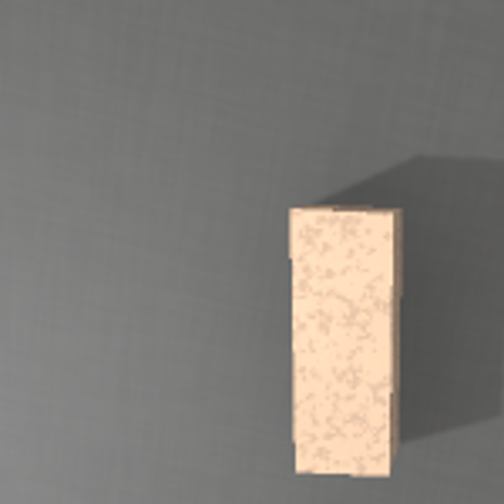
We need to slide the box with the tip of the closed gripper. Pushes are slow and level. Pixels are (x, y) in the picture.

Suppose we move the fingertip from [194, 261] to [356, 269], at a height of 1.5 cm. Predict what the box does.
It slides, and turns clockwise by about 35° (seen from above).
